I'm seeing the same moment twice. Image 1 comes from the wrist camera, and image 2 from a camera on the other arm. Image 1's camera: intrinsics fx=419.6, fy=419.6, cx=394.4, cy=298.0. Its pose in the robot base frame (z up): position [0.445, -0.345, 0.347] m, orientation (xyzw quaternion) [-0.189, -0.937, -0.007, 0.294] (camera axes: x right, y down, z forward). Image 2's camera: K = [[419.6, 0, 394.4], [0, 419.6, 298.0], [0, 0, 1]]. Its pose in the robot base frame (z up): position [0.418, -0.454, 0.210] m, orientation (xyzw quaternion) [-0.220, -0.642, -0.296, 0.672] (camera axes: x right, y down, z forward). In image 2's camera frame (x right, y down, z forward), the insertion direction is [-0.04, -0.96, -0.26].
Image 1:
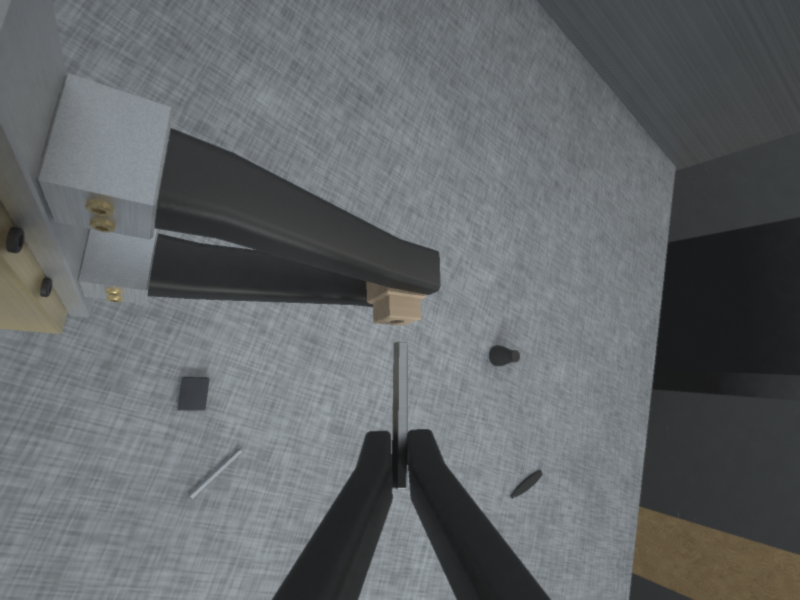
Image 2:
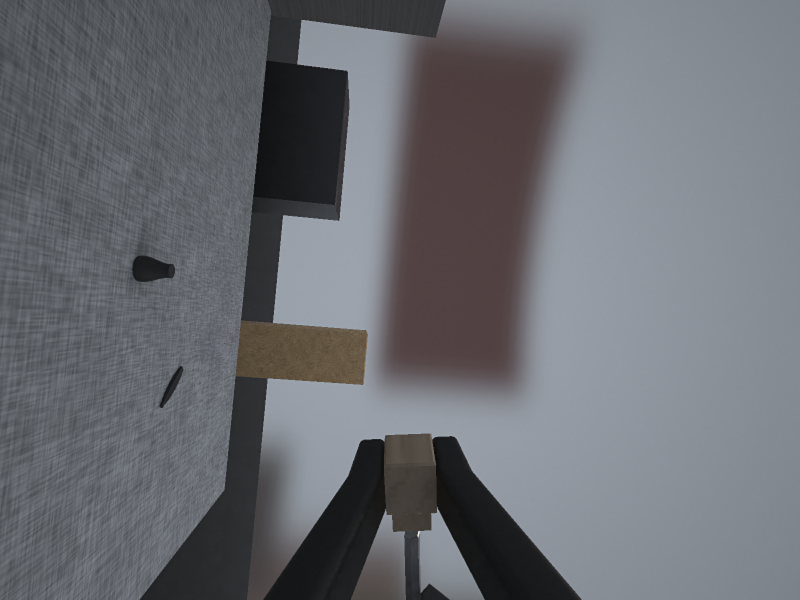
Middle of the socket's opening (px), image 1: (397, 321)
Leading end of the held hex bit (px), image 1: (400, 342)
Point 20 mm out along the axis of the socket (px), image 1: (399, 382)
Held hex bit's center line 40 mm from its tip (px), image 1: (399, 472)
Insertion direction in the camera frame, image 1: [-0.04, -0.96, 0.26]
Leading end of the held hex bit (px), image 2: (411, 532)
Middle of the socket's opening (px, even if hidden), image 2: (411, 516)
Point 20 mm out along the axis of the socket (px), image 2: (413, 568)
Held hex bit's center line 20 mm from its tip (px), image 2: (413, 585)
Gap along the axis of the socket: 7.1 mm
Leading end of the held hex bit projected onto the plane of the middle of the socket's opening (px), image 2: (411, 513)
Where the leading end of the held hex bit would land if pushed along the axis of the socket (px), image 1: (400, 321)
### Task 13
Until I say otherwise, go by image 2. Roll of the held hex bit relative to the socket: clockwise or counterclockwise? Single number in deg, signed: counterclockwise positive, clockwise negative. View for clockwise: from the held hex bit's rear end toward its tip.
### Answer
12
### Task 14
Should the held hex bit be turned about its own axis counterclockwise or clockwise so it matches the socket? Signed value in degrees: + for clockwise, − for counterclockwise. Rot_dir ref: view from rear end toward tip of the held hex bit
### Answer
12
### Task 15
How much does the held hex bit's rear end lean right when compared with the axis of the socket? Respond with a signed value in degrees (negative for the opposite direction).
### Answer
-1
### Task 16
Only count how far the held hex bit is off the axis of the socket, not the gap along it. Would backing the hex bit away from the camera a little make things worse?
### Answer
Yes
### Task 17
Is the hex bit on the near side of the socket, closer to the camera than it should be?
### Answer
No
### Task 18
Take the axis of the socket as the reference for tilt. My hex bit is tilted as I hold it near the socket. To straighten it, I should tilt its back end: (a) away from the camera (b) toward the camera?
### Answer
a
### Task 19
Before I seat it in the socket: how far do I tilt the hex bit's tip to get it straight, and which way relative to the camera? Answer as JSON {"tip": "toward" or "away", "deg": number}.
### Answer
{"tip": "toward", "deg": 3}
